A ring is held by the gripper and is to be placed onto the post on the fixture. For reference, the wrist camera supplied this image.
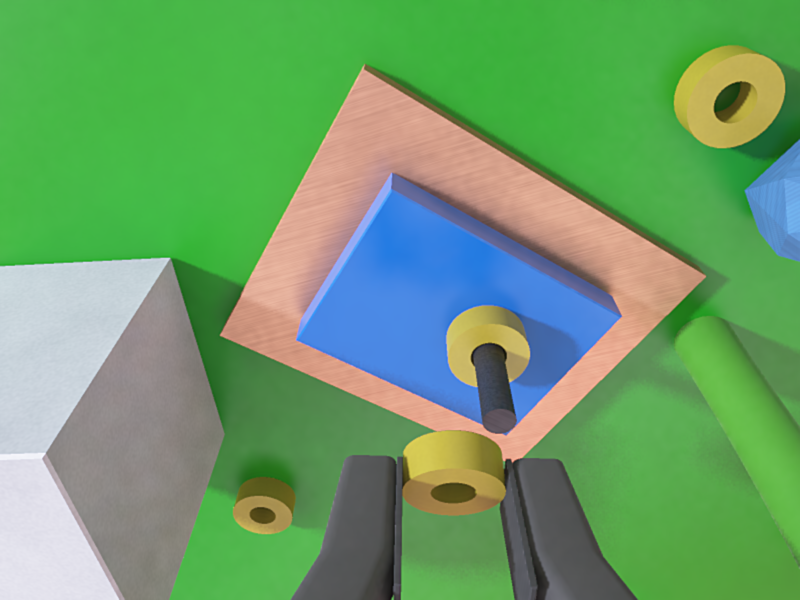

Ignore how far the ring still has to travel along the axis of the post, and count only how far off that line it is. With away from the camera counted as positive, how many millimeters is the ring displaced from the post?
-2 mm

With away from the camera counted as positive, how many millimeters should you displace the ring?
2 mm

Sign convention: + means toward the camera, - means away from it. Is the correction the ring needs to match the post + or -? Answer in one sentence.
The correction is -.

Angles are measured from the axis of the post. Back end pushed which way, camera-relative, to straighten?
Toward the camera.

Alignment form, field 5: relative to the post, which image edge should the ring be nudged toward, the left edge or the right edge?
Right edge

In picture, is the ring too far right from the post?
No

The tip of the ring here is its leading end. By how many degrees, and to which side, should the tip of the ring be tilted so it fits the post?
3° to the left

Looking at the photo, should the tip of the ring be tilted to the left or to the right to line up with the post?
To the left.

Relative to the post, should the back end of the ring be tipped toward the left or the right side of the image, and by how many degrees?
Toward the right side, 3 degrees
